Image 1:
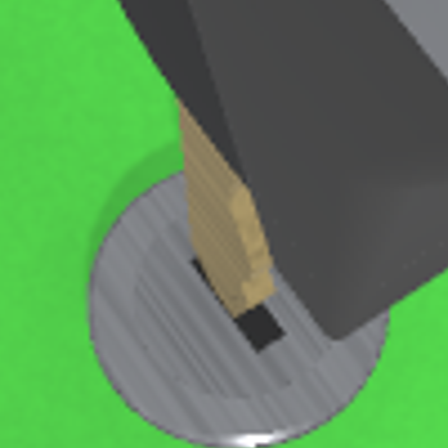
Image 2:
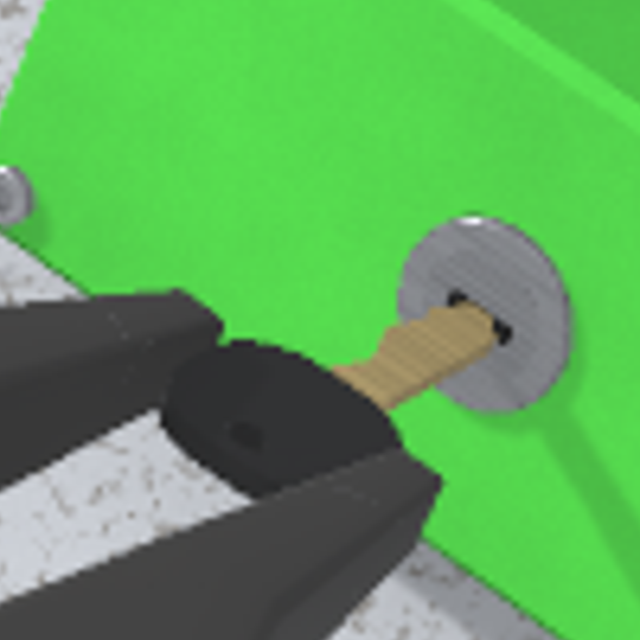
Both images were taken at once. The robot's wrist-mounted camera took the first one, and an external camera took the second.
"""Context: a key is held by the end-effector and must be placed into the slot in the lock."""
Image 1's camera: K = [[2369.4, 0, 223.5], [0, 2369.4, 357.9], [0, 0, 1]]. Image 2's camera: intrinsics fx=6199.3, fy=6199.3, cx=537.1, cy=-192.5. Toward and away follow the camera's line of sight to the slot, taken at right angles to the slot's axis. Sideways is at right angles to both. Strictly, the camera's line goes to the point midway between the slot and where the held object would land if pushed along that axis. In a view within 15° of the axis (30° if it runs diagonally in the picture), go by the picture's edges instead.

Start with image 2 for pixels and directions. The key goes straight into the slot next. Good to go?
No. Swing the key's tail end 2.8° up in the image, pivoting on its leading end. Then guide it straight in.
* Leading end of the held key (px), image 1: (237, 297)
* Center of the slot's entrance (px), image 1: (237, 297)
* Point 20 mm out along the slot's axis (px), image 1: (227, 176)
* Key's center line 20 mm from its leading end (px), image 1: (230, 159)
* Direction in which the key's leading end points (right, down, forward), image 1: [0.02, 0.35, 0.94]
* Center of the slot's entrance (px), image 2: (479, 317)
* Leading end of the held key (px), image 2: (478, 317)
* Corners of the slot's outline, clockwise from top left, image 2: (453, 286), (514, 329), (505, 348), (445, 305)
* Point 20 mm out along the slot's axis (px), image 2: (366, 368)
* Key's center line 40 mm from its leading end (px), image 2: (250, 444)
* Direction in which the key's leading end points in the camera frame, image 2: [0.50, -0.22, 0.84]
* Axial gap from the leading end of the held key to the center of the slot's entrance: 0.2 mm
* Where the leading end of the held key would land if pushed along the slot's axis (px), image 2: (479, 316)
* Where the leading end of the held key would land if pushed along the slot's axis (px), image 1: (237, 298)
